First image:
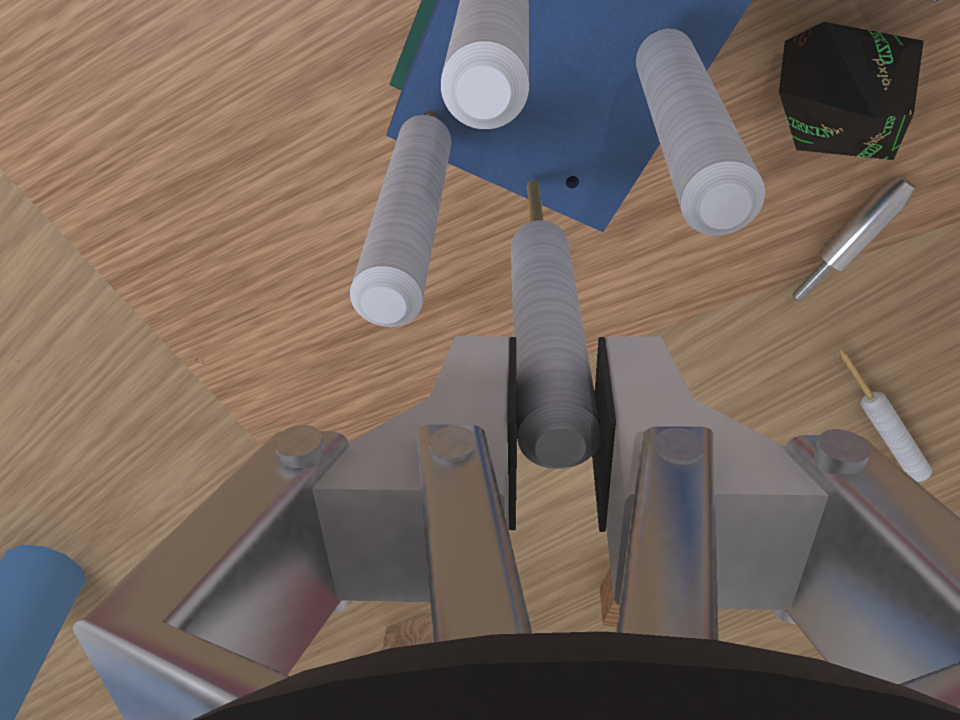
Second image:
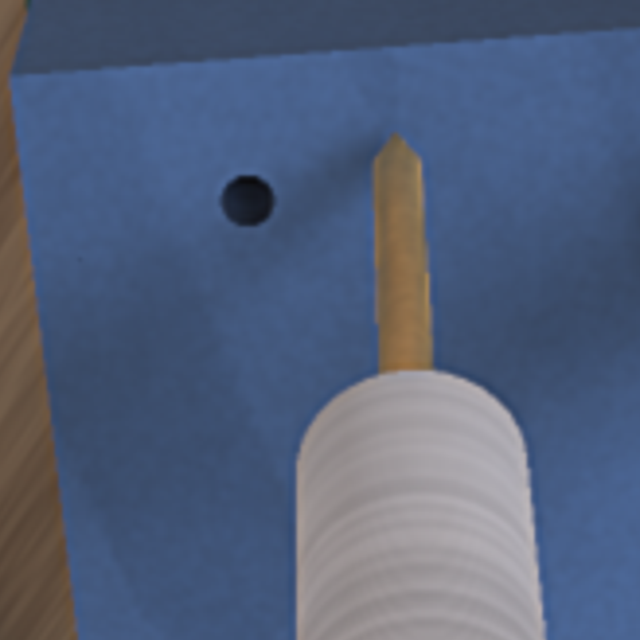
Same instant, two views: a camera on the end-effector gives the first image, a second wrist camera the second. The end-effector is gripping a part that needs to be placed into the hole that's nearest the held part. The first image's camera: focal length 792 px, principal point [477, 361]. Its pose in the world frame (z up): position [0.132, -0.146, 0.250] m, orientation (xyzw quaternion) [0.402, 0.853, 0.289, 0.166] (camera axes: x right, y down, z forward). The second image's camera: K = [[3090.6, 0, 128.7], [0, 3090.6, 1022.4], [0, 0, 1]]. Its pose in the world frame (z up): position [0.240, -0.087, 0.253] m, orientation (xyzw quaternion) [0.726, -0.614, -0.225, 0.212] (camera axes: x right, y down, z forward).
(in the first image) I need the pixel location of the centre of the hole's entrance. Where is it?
[572, 182]
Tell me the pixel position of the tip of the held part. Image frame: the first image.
[532, 179]
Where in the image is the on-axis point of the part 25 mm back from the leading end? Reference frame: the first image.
[537, 229]
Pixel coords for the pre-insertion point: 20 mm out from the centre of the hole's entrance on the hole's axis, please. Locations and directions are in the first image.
[577, 231]
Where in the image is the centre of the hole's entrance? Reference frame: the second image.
[247, 201]
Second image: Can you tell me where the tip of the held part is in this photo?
[395, 136]
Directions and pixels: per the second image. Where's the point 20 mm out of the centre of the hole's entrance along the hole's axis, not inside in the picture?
[232, 362]
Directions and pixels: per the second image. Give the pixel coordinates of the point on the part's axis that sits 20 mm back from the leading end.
[404, 332]
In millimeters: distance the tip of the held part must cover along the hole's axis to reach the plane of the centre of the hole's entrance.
0.2 mm
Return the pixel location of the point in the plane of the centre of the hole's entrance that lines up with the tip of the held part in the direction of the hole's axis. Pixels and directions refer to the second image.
[395, 135]
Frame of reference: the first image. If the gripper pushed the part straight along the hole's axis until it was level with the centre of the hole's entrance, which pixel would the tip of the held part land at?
[532, 178]
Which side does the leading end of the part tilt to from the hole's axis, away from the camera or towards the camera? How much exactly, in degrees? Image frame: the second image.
5 deg towards
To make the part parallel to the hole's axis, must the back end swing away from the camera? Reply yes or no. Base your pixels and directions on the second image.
No
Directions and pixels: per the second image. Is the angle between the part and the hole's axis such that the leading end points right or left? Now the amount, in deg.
1 deg left
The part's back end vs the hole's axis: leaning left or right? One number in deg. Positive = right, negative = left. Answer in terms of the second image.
1
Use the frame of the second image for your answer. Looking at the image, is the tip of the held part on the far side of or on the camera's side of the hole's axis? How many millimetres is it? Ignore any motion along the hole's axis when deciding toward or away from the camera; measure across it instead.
3.7 mm to the camera's side
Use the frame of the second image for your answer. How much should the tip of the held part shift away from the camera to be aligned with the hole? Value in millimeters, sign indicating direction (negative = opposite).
3.7
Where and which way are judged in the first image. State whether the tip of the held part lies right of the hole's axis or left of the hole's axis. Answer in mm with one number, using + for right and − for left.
-8.1
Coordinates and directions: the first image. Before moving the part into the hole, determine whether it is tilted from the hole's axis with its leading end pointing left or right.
Left
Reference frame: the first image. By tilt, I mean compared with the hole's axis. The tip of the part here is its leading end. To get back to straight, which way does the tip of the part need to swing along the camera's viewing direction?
Toward the camera
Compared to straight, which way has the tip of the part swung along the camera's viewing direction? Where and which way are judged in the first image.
Away from the camera
